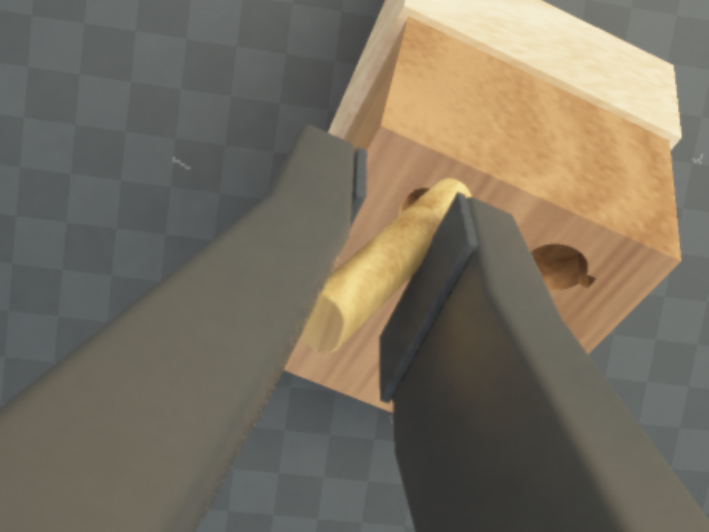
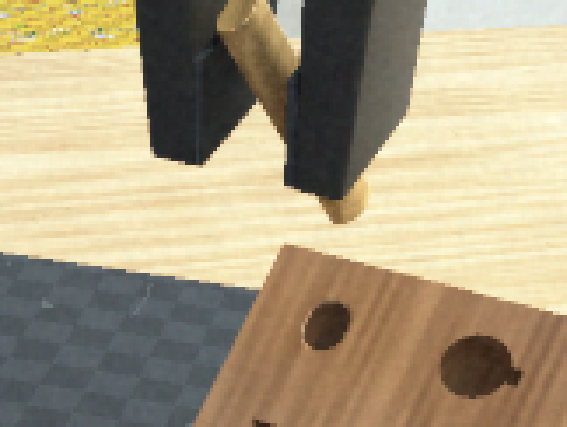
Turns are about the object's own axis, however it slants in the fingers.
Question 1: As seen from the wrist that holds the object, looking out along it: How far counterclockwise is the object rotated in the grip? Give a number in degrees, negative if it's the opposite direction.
+10
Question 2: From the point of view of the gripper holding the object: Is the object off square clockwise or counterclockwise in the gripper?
counterclockwise
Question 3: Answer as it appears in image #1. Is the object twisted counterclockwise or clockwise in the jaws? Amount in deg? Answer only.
10° counterclockwise
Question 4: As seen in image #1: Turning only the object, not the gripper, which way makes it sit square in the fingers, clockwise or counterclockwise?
clockwise
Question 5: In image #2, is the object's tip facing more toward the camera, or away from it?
away
